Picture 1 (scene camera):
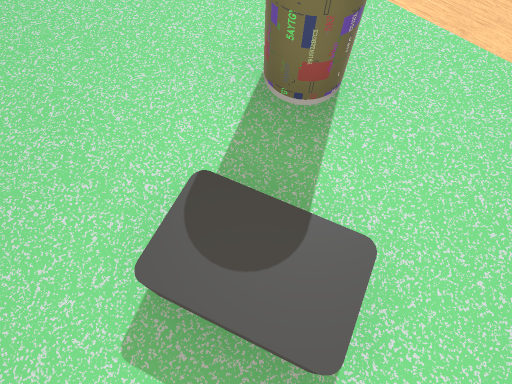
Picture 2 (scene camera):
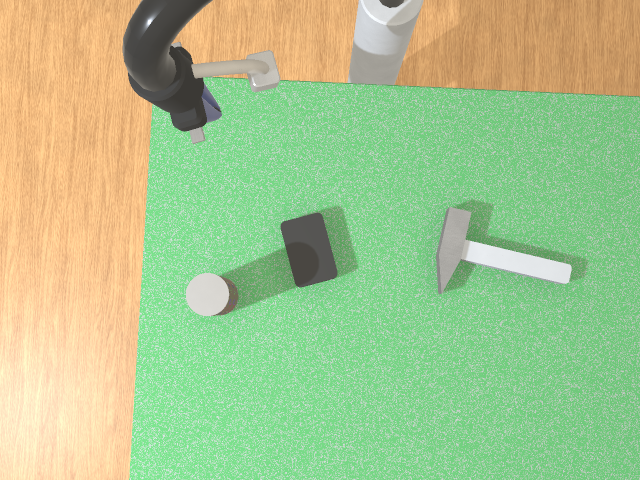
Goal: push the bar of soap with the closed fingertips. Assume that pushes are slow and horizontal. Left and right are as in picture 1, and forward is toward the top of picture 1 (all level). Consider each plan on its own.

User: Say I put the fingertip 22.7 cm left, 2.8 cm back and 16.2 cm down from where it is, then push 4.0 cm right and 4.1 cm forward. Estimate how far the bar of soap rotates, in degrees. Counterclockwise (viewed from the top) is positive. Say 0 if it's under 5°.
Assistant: 0

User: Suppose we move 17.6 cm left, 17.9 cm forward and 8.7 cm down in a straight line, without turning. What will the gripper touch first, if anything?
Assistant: The can

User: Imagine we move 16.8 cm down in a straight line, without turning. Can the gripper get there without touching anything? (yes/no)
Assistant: yes

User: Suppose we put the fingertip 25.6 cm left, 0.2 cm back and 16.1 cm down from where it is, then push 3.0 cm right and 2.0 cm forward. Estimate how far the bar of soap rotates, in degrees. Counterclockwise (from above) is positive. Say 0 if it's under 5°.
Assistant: -15

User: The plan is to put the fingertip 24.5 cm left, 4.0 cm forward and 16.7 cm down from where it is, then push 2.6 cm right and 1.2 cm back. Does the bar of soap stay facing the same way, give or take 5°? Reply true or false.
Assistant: true

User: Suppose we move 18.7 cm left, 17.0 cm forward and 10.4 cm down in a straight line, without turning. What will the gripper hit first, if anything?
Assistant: The can

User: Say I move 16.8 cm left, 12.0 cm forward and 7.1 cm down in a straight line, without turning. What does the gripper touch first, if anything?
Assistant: The can

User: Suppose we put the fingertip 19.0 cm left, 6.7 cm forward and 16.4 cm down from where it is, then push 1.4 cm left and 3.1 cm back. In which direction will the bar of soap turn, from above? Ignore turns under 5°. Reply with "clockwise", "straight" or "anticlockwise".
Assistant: anticlockwise

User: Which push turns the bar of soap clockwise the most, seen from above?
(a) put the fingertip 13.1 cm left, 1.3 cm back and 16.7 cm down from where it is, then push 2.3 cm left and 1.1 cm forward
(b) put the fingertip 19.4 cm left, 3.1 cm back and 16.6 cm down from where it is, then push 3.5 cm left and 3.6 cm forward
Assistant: (b)

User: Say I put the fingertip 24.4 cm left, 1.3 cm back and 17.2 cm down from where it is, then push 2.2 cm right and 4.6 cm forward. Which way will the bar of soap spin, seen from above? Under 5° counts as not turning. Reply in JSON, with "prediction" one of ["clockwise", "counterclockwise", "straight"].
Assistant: {"prediction": "clockwise"}

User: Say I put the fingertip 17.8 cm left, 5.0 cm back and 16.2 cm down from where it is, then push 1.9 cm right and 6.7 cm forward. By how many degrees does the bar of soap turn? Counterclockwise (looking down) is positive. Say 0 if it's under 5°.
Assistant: 44
